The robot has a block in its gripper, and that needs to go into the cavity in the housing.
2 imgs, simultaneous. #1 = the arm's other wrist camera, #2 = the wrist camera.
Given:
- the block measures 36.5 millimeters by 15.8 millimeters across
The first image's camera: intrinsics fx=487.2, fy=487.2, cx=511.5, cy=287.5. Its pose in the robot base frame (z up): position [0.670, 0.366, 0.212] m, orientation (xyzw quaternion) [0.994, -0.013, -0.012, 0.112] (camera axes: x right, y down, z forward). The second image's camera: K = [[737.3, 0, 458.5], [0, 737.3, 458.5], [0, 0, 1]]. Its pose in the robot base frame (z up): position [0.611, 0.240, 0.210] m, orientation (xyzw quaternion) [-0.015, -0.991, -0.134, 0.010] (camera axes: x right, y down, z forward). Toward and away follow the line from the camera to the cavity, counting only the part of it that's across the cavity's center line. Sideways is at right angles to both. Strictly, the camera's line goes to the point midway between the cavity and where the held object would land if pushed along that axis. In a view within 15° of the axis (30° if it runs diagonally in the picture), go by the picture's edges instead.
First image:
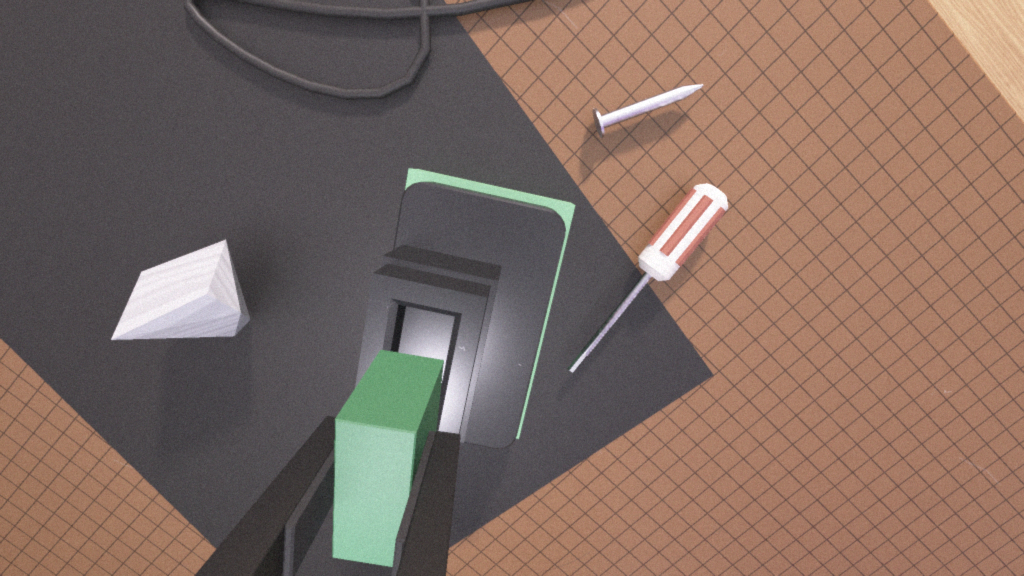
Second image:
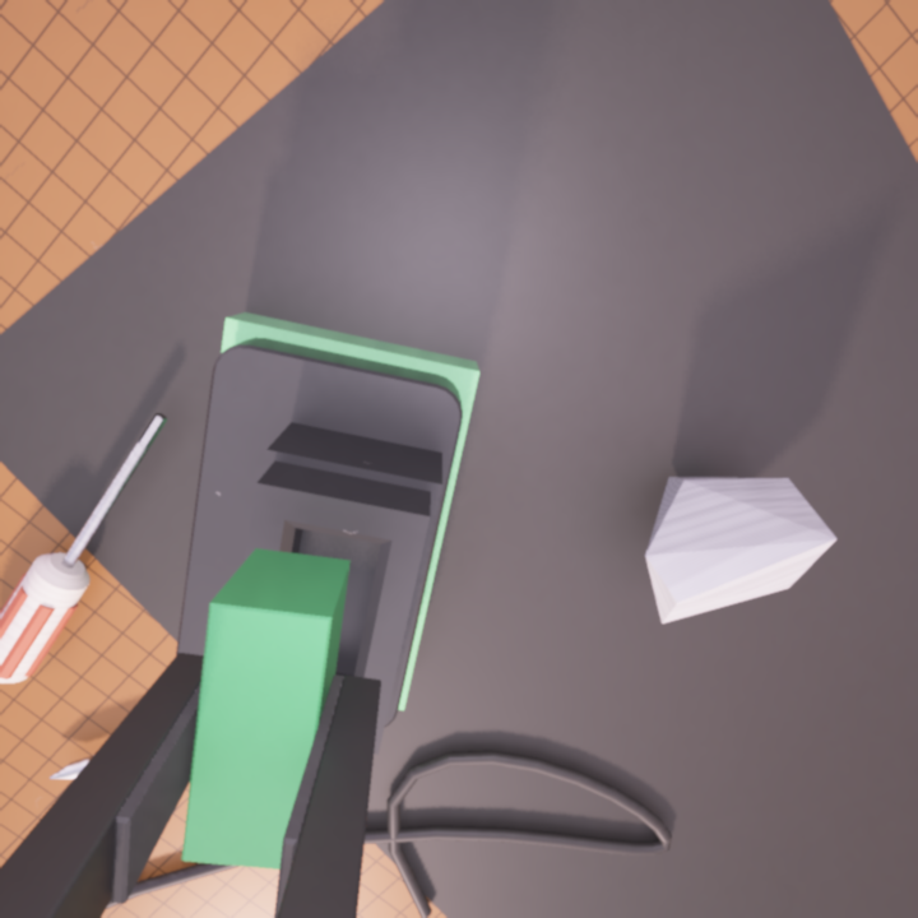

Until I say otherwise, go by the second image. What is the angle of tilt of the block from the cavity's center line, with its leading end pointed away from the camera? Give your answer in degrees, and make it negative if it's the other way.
8

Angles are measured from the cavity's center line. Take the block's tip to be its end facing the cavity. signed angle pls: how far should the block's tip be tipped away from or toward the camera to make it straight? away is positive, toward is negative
-8°

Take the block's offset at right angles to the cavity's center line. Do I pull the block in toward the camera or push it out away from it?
Push it out away from the camera, 3 mm.

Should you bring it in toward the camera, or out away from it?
Out away from it

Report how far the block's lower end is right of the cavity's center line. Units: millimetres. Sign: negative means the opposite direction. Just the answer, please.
-3

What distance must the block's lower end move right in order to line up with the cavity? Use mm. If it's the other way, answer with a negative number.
3

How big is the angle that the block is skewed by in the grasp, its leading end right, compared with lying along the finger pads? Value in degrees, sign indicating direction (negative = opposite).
-2

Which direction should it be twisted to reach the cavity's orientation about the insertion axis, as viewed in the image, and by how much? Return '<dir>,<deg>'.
clockwise,3

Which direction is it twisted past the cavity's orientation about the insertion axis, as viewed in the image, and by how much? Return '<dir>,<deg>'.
counterclockwise,3

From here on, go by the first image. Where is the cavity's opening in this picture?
[414, 372]

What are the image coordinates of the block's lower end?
[407, 415]

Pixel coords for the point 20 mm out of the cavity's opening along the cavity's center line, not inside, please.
[397, 402]

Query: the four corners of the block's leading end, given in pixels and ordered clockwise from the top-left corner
[380, 349], [444, 359], [431, 475], [374, 466]

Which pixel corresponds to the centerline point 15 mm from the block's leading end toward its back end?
[390, 454]

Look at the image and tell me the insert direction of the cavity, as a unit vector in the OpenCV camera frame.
[0.02, -0.22, 0.97]

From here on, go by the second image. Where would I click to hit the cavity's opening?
[320, 626]

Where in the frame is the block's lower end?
[290, 656]

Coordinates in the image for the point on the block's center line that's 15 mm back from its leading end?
[274, 695]

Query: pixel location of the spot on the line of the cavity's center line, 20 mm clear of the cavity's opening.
[302, 682]

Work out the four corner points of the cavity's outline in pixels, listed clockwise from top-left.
[293, 531], [379, 547], [346, 714], [265, 700]

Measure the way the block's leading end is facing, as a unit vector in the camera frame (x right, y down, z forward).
[-0.06, -0.13, 0.99]

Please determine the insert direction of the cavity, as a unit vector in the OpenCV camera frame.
[-0.02, -0.26, 0.96]

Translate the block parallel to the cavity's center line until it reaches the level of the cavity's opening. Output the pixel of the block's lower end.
[309, 606]

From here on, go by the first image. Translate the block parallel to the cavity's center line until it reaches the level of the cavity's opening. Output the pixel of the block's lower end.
[421, 385]
